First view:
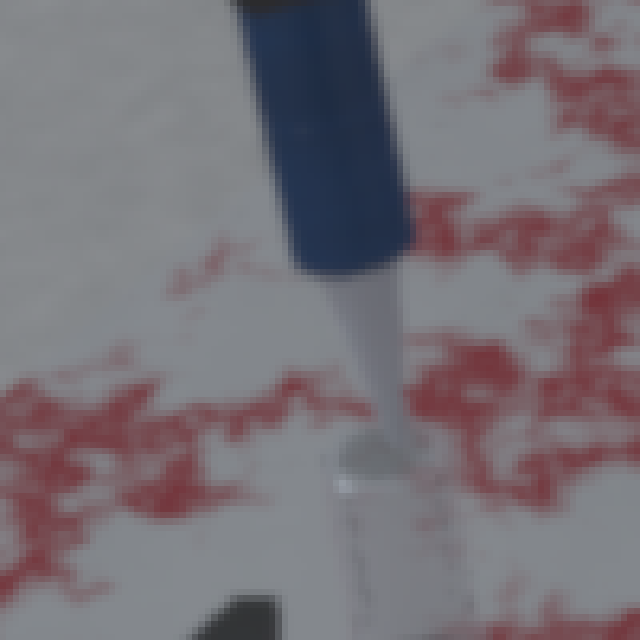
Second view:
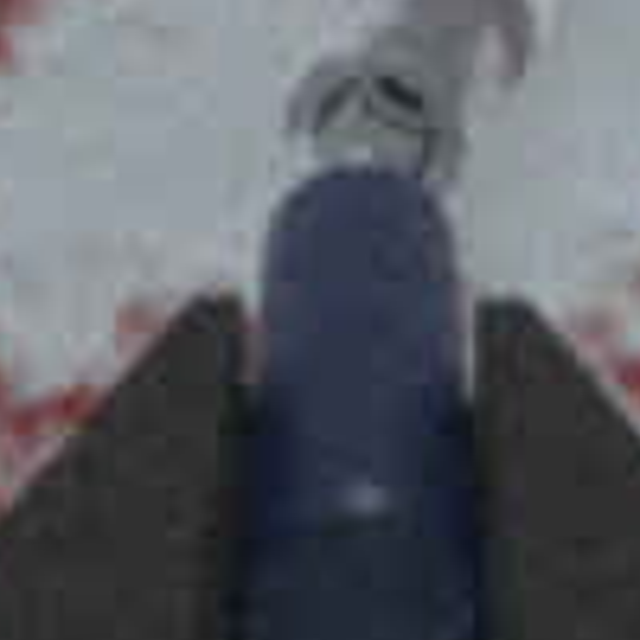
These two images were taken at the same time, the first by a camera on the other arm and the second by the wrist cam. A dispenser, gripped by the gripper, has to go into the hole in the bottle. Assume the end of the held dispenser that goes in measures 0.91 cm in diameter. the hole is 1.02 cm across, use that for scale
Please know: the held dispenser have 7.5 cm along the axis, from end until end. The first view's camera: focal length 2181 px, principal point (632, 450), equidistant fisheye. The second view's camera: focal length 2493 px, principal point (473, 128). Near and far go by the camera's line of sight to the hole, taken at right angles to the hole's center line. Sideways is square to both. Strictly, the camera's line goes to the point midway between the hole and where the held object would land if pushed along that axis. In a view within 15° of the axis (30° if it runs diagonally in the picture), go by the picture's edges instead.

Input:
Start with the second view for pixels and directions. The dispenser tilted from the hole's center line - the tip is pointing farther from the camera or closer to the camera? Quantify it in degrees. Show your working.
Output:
Tip at (360, 156)
50 mm back along its center line: (359, 412)
If it were straight, that would be at (201, 419)
The difference has a component of 80.1 px closer to the camera
At about 14.99 px/mm, that's 80.1 / 14.99 = 5.3 mm
Its tail end leans asin(5.3 / 50) = 6° that way, so its tip points farther from the camera
Answer: farther, 6°
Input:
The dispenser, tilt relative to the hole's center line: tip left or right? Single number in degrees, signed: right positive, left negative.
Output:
-9
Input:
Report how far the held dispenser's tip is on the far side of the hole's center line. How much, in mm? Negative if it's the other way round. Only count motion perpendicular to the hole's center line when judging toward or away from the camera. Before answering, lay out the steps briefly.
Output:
The second view: tip at (360, 156), hole at (374, 137)
The first view: tip at (398, 445), hole at (385, 451)
Let g be the gap along the axis, d the offset away from the second view's camera, and s the offset to the right in the second view
s ≈ -0.2 mm
In the second view it looks 1.8 mm out along the axis: 0.36 g + 0.93 d = 1.8
In the first view it looks 0.5 mm out along the axis: 0.83 g - 0.16 d + 0.53 s = 0.5
Solving: g = 1.0 mm, d = 1.5 mm
Answer: 1.5
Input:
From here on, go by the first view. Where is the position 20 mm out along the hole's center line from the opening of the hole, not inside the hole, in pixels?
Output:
(359, 291)
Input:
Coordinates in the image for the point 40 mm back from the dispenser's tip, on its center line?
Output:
(320, 89)
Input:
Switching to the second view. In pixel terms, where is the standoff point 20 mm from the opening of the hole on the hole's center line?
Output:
(322, 224)
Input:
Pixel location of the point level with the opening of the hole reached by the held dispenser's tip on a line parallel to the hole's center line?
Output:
(362, 152)
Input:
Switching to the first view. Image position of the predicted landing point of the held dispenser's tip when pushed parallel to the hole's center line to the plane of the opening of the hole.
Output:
(399, 452)
